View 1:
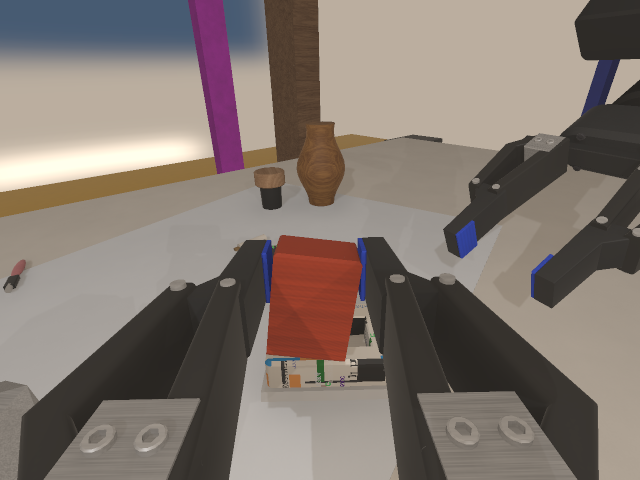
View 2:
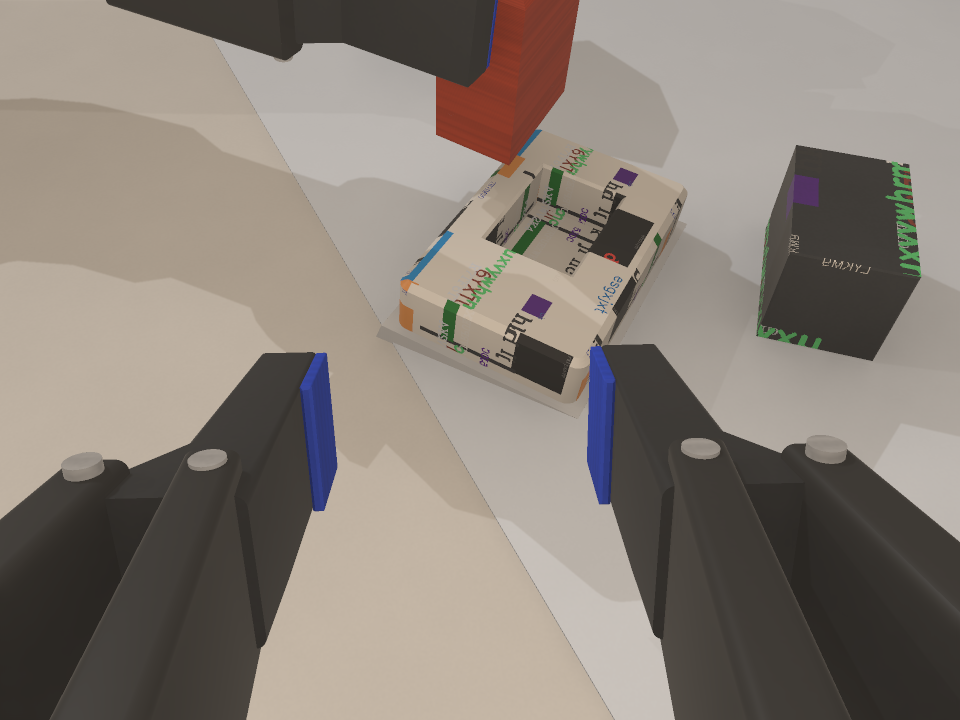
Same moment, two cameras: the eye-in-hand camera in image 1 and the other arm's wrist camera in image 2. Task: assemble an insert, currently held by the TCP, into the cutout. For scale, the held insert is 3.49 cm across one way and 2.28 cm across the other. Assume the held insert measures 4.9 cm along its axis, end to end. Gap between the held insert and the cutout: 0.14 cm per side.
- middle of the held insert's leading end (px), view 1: x=306, y=343
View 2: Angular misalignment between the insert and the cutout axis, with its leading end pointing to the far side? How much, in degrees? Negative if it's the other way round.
8
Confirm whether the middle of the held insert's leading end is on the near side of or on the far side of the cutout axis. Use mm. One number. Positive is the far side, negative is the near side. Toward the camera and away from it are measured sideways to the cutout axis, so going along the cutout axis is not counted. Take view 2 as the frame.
23
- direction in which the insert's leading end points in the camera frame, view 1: [-0.12, 0.93, 0.35]
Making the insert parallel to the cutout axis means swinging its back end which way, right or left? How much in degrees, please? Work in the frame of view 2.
right, 2 deg
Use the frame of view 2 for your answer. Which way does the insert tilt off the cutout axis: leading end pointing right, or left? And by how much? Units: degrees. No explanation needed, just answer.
right, 2 deg
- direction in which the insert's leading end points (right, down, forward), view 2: [-0.04, 0.53, 0.85]
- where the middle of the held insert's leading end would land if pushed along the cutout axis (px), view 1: x=307, y=366
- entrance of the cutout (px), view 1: x=334, y=330
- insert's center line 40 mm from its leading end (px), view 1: x=315, y=267
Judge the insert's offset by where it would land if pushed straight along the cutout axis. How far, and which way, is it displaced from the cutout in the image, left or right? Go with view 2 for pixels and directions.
20 mm left
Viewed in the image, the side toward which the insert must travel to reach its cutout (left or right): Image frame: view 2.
Right
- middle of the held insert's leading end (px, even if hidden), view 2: x=501, y=115
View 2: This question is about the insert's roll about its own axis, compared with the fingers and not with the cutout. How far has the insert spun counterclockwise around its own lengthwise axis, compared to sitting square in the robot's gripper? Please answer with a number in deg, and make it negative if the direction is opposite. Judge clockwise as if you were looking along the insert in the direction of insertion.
0
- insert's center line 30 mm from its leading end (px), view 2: x=509, y=23
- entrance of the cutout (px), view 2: x=556, y=216
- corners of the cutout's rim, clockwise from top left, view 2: x=543, y=165, x=623, y=196, x=571, y=274, x=485, y=237
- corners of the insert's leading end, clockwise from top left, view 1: x=274, y=326, x=339, y=332, x=341, y=361, x=269, y=354
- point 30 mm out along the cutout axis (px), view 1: x=334, y=284
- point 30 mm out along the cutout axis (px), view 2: x=577, y=124
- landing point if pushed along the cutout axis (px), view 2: x=495, y=155
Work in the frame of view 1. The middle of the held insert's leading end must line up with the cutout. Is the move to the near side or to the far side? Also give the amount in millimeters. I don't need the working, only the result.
far side, 27 mm
